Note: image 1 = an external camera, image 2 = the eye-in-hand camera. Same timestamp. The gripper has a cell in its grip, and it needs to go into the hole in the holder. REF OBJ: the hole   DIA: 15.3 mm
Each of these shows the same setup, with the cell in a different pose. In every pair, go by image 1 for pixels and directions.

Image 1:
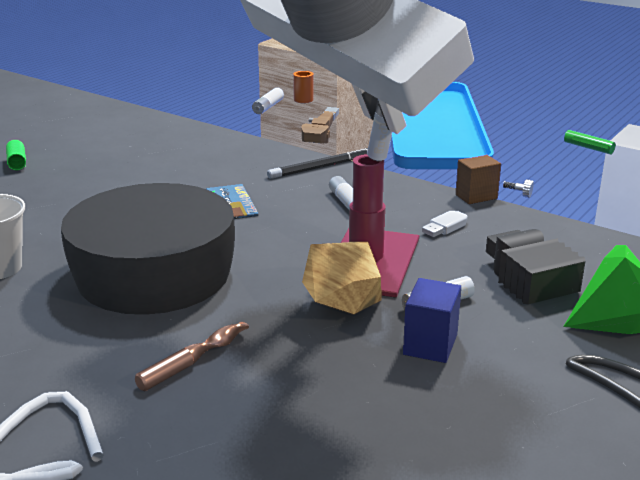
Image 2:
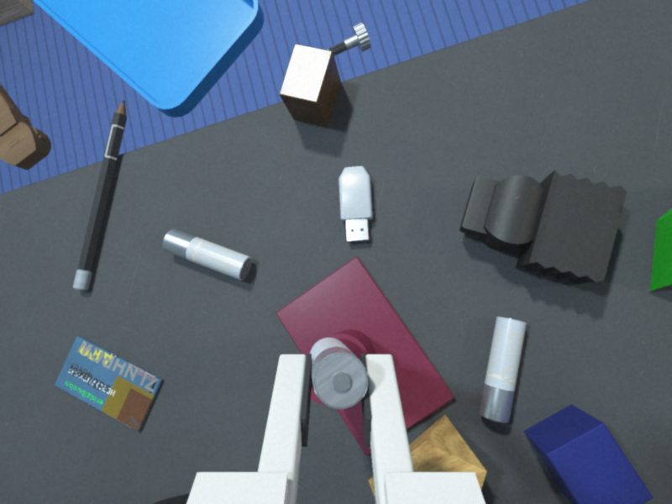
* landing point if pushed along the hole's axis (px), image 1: (376, 158)
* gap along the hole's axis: 2 mm

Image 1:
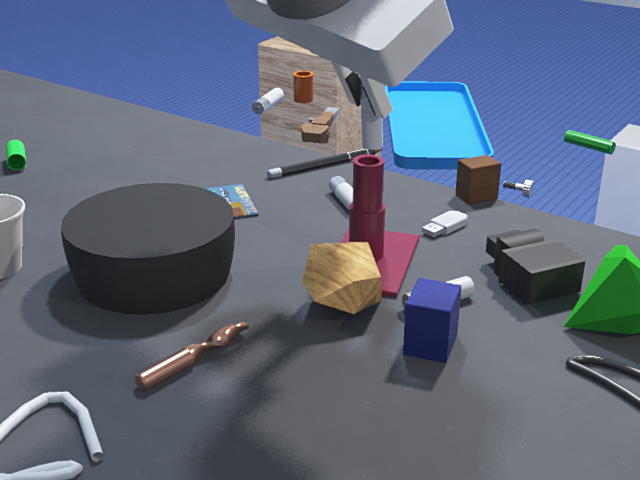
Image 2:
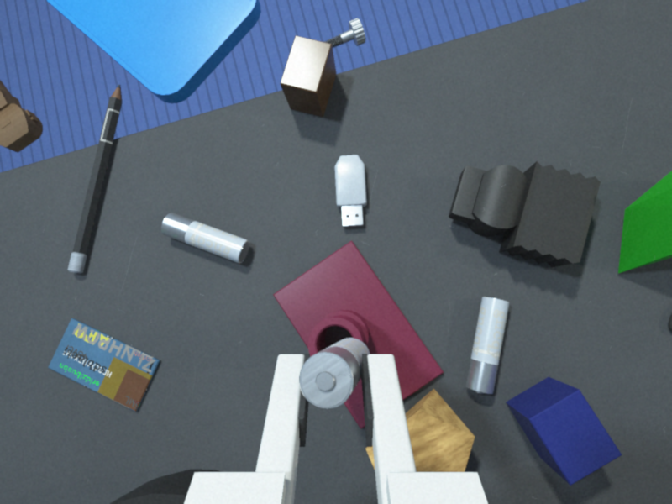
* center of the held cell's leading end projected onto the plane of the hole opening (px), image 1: (372, 164)
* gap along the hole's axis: 13 mm

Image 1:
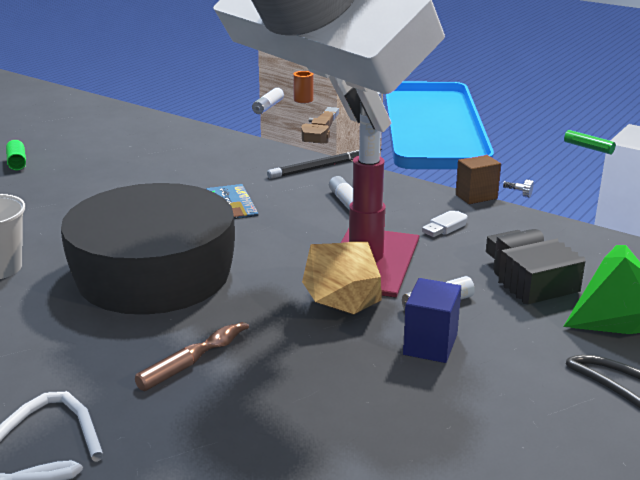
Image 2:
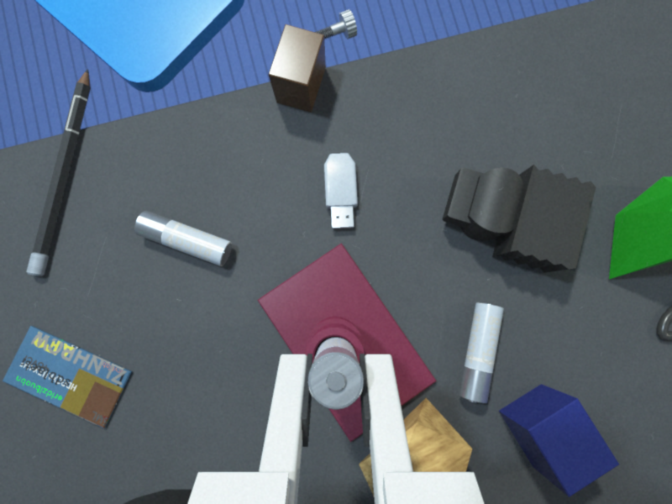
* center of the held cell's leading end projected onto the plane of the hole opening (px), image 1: (369, 160)
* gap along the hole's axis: 0 mm

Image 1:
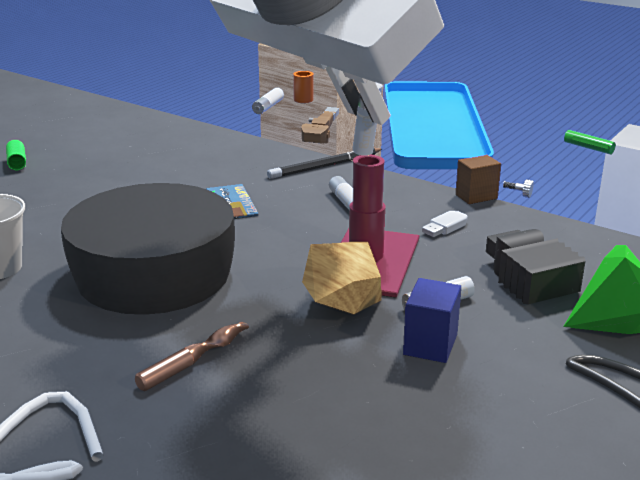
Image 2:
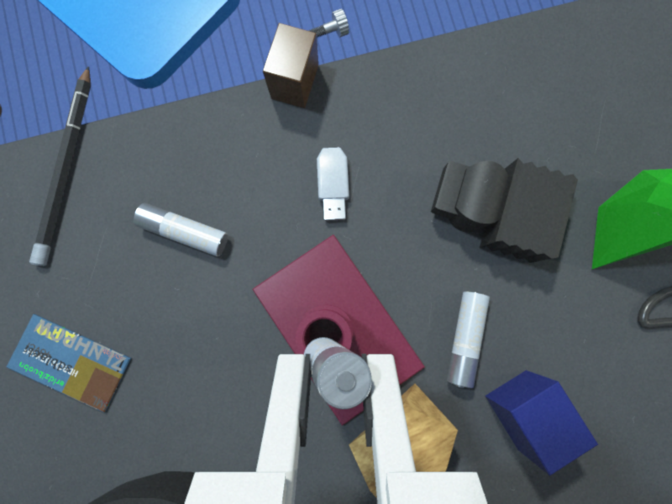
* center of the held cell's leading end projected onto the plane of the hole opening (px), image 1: (362, 162)
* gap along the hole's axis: 9 mm

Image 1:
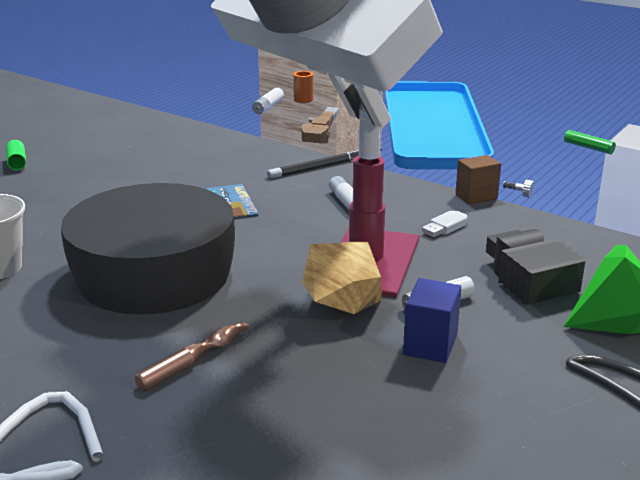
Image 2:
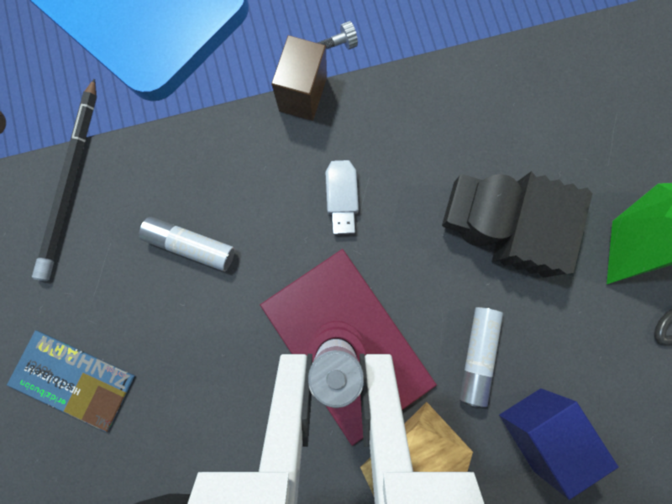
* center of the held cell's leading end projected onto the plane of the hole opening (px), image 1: (368, 160)
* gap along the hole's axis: 3 mm

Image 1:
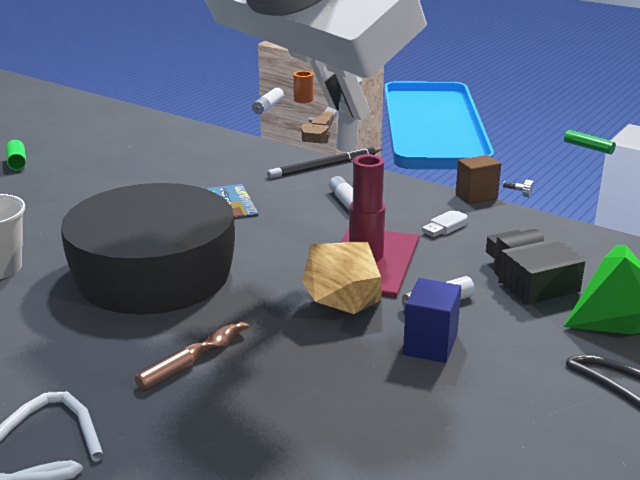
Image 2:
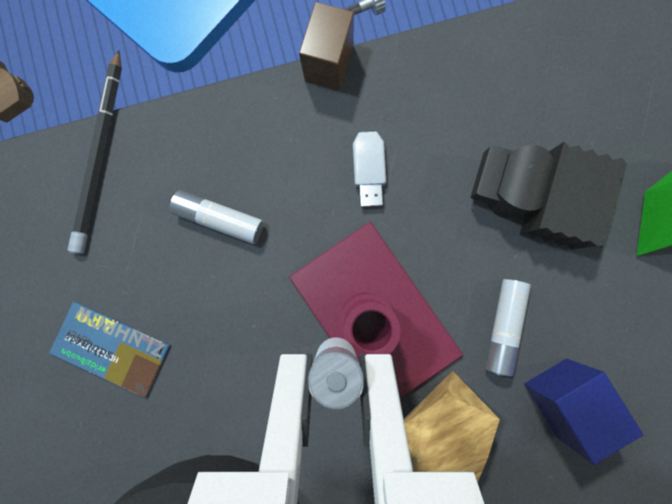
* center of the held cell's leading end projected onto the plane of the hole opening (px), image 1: (346, 157)
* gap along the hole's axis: 7 mm
